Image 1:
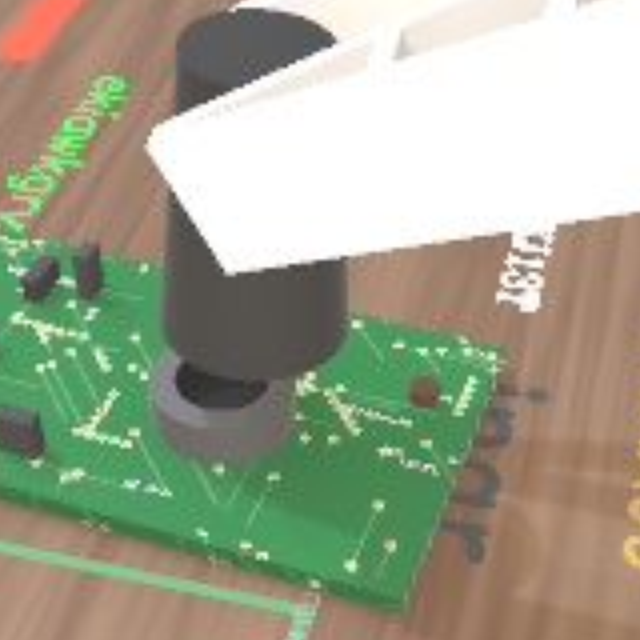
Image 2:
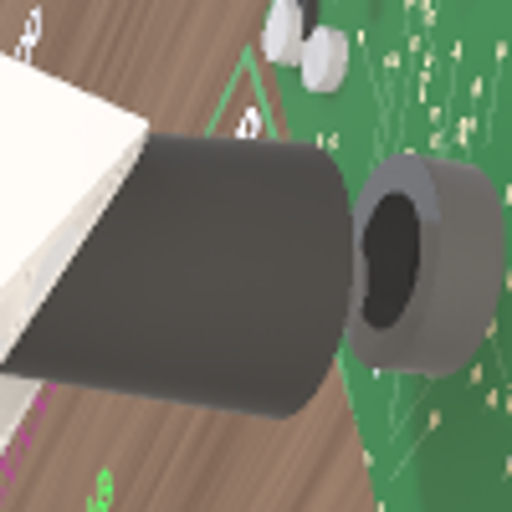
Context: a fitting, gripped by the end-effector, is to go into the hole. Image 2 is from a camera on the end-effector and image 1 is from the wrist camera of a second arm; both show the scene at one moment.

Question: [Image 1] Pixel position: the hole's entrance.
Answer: (222, 378)
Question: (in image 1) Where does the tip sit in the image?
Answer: (254, 352)
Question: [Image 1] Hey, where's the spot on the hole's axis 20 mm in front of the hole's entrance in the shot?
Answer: (214, 255)
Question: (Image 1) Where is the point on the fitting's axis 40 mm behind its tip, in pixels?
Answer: (258, 62)
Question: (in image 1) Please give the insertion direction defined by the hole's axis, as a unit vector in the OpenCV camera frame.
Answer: [-0.02, 0.63, 0.78]
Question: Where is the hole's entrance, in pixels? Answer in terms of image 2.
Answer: (387, 260)
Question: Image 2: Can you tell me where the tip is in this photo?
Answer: (345, 286)
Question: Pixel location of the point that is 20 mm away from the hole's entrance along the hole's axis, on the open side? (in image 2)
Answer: (177, 230)
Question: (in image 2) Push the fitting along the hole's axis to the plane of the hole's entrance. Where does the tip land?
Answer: (401, 293)
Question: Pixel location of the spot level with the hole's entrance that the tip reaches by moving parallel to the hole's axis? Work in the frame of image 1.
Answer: (255, 383)
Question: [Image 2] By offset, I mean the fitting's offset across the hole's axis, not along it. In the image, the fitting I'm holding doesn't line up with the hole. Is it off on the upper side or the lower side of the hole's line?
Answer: lower
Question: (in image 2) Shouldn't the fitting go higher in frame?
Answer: Yes
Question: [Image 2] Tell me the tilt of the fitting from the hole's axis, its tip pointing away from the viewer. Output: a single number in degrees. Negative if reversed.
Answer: 2
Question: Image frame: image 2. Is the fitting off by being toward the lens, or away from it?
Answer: Toward the lens, 3.7 mm.
